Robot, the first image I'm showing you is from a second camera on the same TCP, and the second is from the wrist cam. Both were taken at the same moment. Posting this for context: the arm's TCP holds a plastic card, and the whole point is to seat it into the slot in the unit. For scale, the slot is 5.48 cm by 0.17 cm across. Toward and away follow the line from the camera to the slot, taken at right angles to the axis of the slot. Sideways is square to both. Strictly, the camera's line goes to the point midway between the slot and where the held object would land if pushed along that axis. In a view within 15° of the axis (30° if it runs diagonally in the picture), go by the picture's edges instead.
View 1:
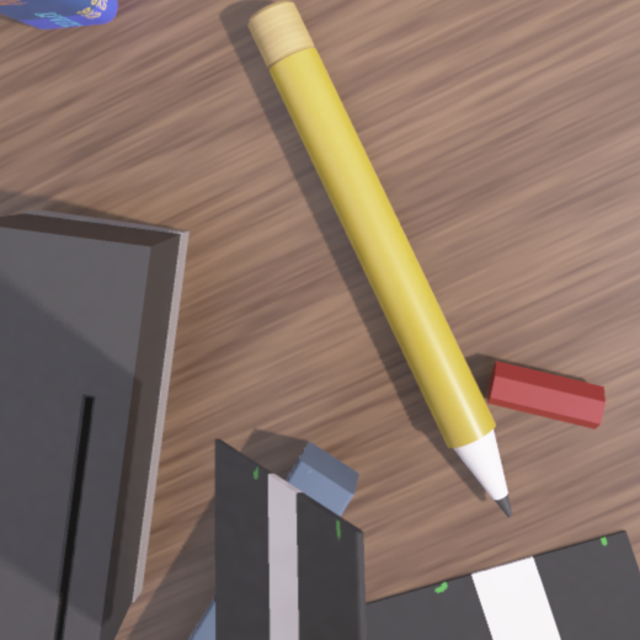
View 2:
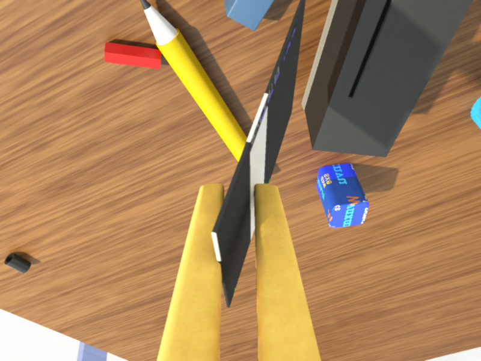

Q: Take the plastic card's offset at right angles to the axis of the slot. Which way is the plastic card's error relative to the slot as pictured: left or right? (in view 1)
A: Right
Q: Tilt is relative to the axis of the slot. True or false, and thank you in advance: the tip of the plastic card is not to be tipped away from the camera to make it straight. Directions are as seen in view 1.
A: True
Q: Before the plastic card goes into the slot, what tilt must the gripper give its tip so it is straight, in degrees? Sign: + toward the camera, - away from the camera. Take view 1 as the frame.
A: +17.7°
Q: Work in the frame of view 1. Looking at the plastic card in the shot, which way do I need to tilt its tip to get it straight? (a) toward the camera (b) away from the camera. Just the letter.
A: a
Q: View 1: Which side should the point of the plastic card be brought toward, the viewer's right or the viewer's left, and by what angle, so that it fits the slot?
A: The viewer's right, 10.5°
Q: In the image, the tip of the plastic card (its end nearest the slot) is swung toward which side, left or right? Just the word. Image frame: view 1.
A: left
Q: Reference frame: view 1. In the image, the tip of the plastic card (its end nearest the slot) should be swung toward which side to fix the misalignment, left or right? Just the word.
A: right
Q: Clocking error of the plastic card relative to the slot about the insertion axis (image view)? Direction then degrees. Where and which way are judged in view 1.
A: CCW 7.5 deg
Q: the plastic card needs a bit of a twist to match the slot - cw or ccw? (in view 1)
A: cw
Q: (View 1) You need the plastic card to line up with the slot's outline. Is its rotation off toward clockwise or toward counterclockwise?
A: It's off toward counterclockwise.
